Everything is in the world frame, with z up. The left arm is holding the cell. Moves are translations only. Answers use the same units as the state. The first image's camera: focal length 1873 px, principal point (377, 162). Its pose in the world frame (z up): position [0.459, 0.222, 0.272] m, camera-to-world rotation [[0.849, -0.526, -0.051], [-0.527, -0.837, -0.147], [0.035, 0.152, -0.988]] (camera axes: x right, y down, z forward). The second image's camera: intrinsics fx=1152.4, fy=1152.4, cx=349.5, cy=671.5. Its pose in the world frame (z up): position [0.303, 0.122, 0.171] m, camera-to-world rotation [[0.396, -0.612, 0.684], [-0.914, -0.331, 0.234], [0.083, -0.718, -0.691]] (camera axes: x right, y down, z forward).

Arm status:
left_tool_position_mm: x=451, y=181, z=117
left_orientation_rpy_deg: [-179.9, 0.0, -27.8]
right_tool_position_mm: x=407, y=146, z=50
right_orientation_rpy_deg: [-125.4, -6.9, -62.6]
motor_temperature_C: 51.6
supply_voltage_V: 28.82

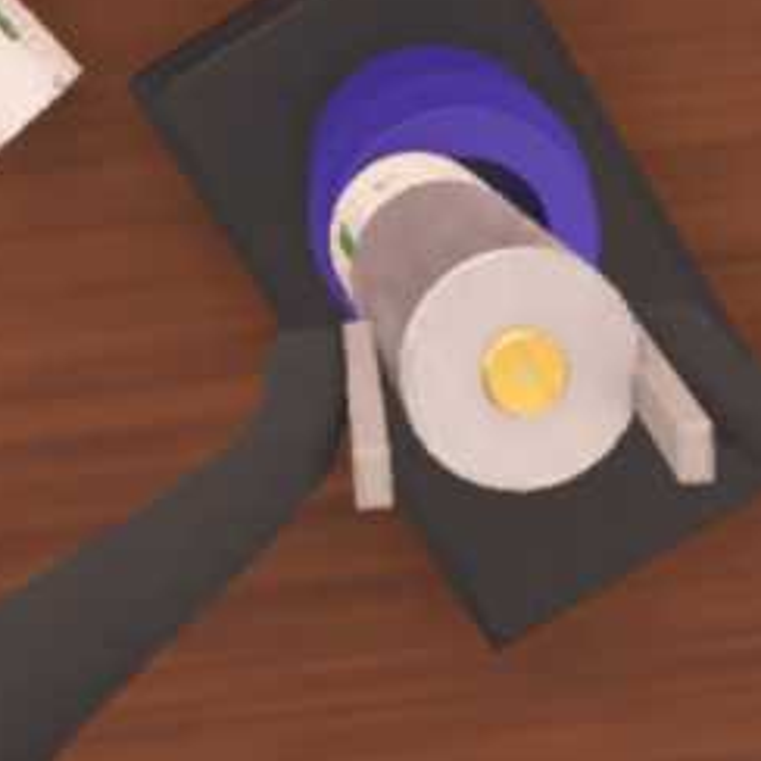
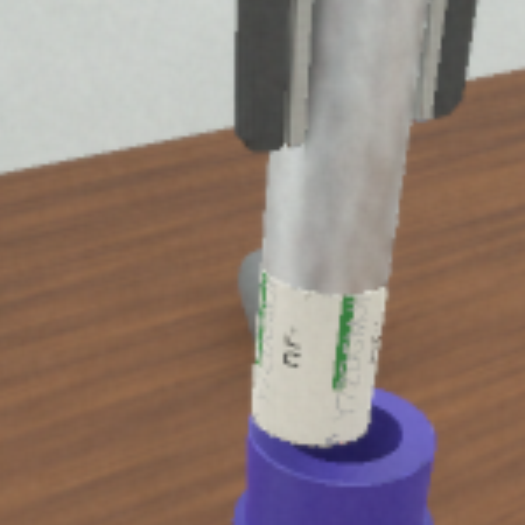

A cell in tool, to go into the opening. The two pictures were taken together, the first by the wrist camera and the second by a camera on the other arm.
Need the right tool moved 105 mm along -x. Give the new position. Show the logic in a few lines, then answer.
Now at x=407, y=146, z=50
Move by x=-105, y=0, z=0
x: 407 - 105 = 302
y: 146 + 0 = 146
z: 50 + 0 = 50
Answer: x=302, y=146, z=50
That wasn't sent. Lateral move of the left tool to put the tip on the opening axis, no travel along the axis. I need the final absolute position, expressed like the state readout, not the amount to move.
x=455, y=177, z=117
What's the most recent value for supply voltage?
28.82 V
